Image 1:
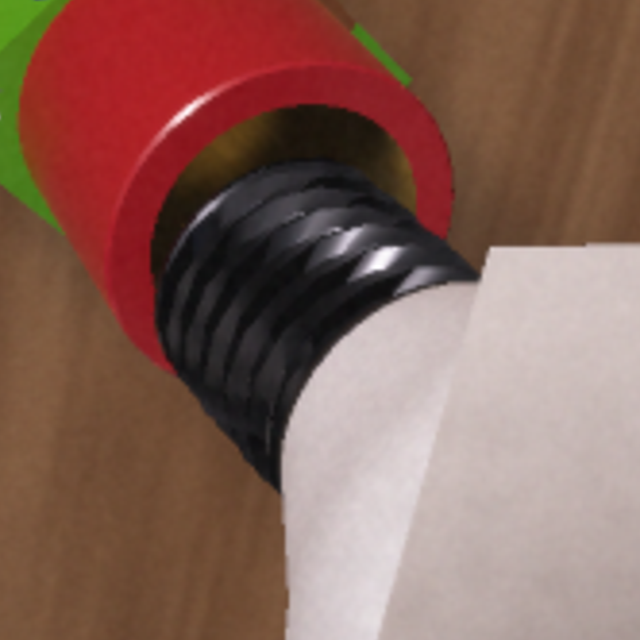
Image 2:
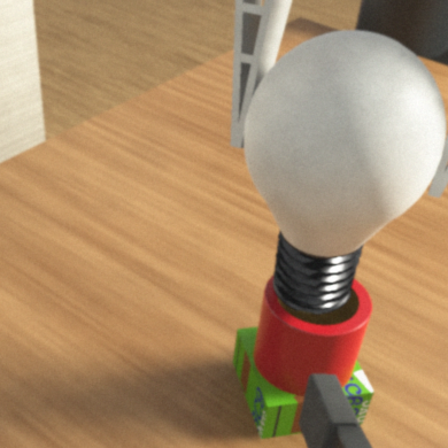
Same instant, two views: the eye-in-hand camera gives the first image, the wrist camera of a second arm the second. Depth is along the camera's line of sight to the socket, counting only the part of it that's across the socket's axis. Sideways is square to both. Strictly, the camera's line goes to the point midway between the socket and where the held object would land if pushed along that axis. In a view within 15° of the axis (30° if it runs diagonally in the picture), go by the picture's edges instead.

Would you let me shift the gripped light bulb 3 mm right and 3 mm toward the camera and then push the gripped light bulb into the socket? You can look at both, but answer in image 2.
Not yet. Tilt the gripped light bulb's back end 6.1 degrees away from the camera, pivoting on its leading end. Then make that move, and slide it straight in.
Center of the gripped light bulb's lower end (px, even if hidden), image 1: [272, 276]
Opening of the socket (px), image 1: [287, 233]
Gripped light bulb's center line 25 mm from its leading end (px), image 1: [413, 415]
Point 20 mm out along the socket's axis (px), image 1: [375, 346]
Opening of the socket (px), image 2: [318, 297]
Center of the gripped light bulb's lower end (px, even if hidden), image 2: [310, 287]
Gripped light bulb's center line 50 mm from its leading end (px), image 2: [337, 159]
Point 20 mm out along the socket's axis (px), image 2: [329, 247]
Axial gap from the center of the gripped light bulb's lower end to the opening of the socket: 1 mm
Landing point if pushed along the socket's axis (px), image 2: [310, 290]
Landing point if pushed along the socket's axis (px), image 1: [267, 269]
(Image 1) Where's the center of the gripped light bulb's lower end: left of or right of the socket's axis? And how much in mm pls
Left, 3 mm
